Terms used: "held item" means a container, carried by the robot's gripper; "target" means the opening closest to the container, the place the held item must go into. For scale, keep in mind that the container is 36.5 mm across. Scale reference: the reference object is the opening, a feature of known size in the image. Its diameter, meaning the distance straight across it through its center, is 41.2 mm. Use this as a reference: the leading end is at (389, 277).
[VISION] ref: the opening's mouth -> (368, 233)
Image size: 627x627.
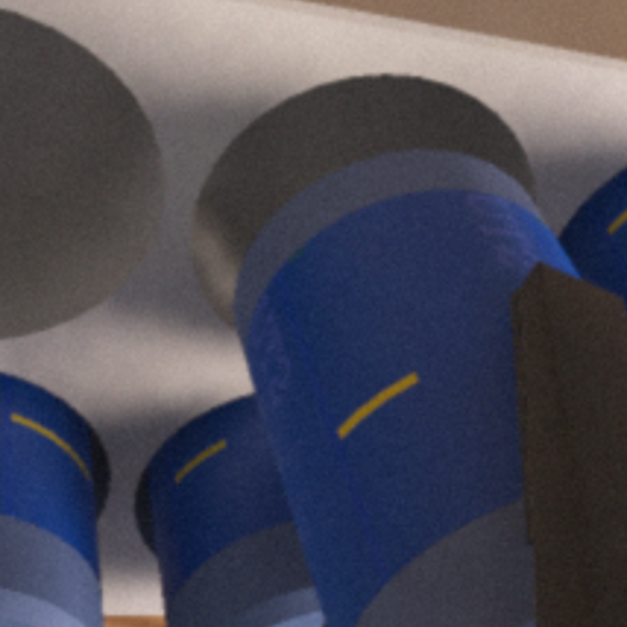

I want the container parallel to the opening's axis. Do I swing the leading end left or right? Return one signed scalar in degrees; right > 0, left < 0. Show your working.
Leading end at (389, 277)
30 mm back along its center line: (475, 468)
If it were straight, that would be at (458, 465)
The difference has a component of 14.9 px right
At about 10.29 px/mm, that's 14.9 / 10.29 = 1.4 mm
Its rear end leans asin(1.4 / 30) = 3° that way, so its leading end points left
Answer: 3
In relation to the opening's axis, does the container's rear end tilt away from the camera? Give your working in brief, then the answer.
If it were straight, the container would be seen about 40° from end-on
It's seen about 43° from end-on
Its rear end leans 43 - 40 = 3° away from the camera, so its leading end points toward the camera
Answer: yes
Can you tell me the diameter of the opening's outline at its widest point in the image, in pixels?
352 px
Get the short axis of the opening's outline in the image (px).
282 px
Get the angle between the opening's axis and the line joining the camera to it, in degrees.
38 degrees
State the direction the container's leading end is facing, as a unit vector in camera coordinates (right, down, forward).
[-0.31, -0.69, 0.65]
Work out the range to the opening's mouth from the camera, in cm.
14.6 cm
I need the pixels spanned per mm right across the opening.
8.5
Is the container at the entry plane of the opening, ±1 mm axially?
no
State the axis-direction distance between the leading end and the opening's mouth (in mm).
7.8 mm
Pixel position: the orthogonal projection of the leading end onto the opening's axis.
(382, 273)
